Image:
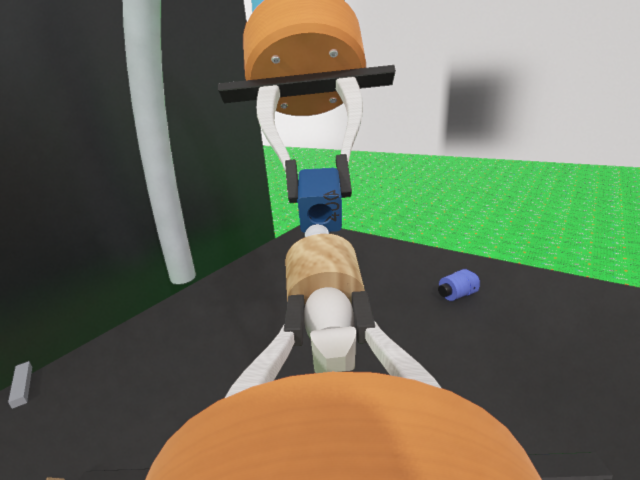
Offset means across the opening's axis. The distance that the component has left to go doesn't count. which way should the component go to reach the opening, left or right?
right
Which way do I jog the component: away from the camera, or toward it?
toward
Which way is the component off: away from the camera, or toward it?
away
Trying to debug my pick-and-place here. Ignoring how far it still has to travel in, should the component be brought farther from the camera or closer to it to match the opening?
Closer
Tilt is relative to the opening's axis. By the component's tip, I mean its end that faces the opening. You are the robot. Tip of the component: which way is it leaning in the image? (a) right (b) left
b
